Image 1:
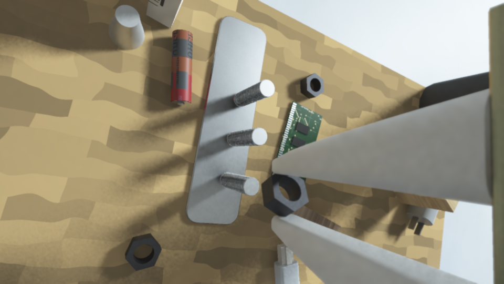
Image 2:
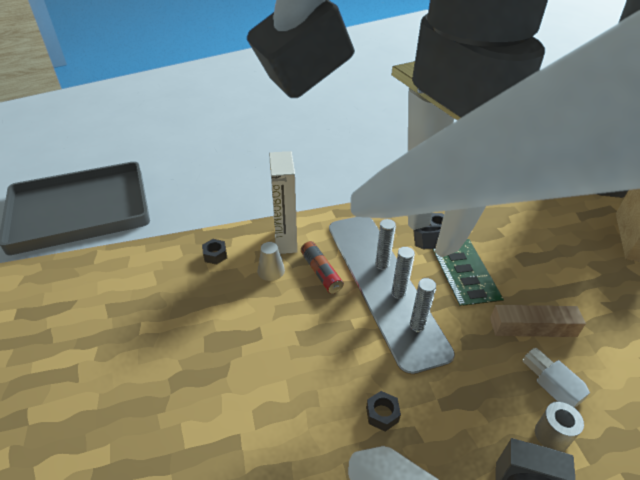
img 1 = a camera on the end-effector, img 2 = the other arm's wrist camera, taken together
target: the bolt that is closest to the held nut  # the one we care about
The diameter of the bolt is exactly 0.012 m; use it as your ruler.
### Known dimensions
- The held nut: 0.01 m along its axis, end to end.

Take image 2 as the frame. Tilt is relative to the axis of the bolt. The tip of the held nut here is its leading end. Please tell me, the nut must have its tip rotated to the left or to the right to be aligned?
To the left.
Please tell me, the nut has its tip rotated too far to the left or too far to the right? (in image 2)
Too far to the right.
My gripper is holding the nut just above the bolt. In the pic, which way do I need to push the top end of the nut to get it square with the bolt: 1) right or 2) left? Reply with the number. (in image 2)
1
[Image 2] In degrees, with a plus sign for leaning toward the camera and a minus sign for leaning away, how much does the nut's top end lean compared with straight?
-26°
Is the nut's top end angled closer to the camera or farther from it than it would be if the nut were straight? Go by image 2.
It's angled farther from the camera.
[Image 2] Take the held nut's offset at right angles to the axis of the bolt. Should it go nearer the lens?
No
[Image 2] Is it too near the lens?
Yes
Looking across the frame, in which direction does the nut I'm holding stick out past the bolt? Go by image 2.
To the left.
